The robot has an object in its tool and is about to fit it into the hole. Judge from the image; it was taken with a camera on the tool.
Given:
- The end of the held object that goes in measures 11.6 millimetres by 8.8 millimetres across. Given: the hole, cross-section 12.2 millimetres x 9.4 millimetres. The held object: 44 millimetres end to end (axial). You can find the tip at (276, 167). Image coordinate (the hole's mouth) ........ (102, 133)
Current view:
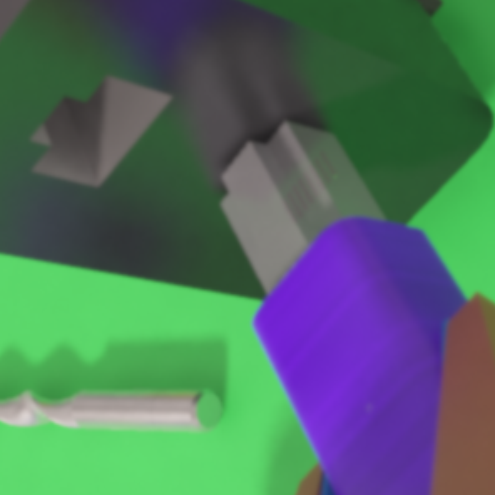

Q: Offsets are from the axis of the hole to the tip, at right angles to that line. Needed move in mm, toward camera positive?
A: 14.6 mm
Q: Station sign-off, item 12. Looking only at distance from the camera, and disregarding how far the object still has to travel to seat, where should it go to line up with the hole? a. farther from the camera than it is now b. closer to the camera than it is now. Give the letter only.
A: b
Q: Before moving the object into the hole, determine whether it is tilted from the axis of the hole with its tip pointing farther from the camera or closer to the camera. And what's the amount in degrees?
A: 0 degrees
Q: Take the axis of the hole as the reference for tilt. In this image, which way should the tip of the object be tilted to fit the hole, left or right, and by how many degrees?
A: Right, 2 degrees
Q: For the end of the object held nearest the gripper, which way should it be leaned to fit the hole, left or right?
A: left
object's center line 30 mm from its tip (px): (410, 402)
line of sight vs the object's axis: 52 degrees
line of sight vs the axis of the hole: 48 degrees
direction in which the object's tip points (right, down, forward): [-0.46, -0.68, 0.57]
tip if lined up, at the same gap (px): (103, 136)
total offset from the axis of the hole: 19.9 mm
